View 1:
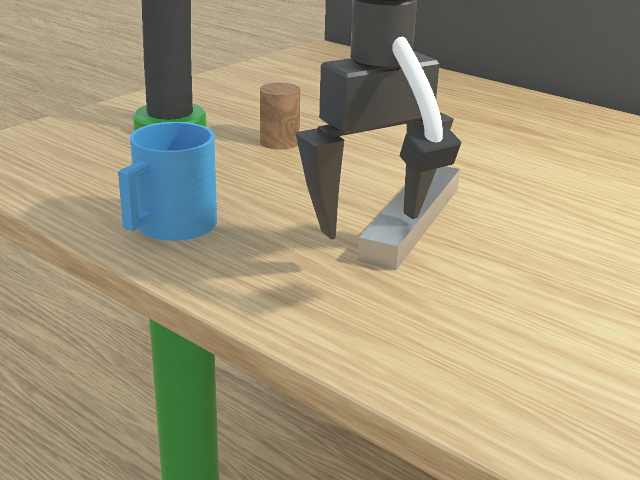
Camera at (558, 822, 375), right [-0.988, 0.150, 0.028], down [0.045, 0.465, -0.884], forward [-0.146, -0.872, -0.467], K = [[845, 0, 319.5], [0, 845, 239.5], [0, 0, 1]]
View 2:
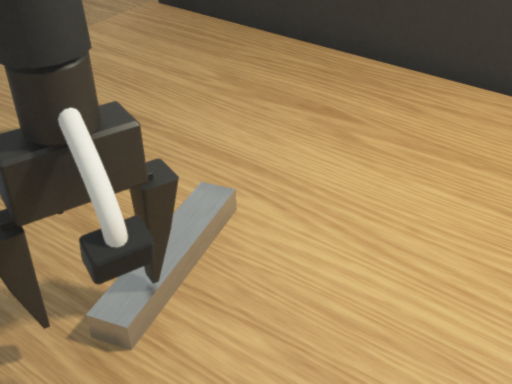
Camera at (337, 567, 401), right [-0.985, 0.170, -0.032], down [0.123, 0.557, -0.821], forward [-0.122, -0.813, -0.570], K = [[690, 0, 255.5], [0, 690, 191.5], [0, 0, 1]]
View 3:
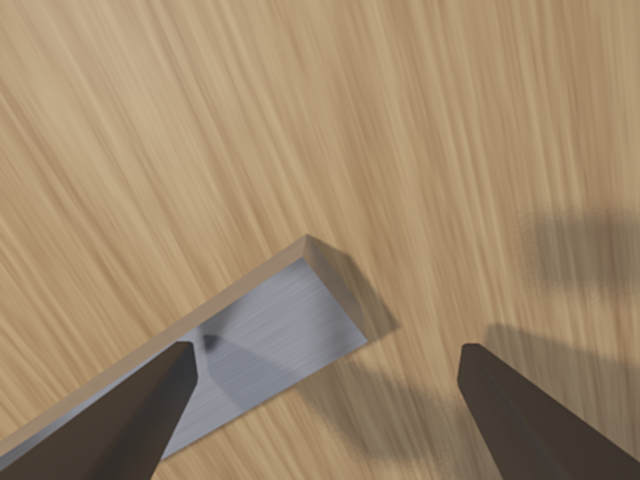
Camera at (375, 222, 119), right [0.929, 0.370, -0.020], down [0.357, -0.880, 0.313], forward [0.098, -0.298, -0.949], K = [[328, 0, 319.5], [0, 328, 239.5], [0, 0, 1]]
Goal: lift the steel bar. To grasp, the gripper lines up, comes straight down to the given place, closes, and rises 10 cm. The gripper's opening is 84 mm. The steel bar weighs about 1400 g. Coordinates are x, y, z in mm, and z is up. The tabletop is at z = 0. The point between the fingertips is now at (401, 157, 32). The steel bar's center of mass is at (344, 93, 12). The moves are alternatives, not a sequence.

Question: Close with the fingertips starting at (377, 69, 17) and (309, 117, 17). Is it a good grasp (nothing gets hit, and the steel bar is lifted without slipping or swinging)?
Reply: Yes

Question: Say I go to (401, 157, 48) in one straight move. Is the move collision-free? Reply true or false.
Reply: true

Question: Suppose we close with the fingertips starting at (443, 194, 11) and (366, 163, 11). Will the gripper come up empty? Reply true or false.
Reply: true

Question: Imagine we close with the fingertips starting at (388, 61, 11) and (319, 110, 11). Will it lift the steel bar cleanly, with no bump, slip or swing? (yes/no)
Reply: yes

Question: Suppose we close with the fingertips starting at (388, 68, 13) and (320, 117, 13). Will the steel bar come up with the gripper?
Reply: Yes.

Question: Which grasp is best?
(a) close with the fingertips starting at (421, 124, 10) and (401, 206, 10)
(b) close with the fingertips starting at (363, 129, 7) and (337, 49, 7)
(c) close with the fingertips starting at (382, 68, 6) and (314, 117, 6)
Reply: (c)
